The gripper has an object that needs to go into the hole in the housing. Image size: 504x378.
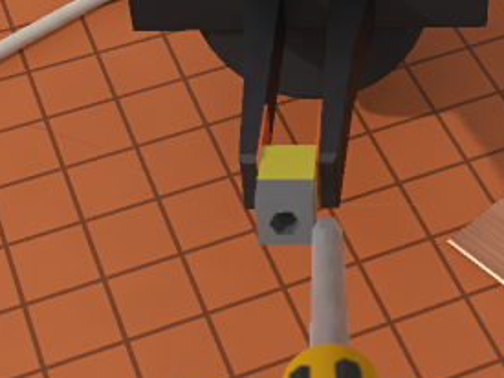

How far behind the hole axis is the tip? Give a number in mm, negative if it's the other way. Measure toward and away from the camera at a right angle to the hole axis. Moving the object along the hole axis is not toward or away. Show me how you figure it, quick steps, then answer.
Tip at (327, 229), hole at (285, 223)
Gap along the axis ≈ 2.1 mm
Pushed straight in, it lands at (327, 223)
Its miss has a component of 3.8 px toward the viewer
Scale that way ≈ 3.56 px/mm
Offset = 3.8 / 3.56 = 1.1 mm
Final answer: -1.1
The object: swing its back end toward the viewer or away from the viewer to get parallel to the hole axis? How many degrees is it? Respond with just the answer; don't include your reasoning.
Away, 20°
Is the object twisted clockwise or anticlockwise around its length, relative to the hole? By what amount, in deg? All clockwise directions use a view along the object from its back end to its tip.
0°
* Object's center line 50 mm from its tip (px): (329, 309)
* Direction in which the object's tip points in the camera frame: [-0.05, -0.37, 0.93]
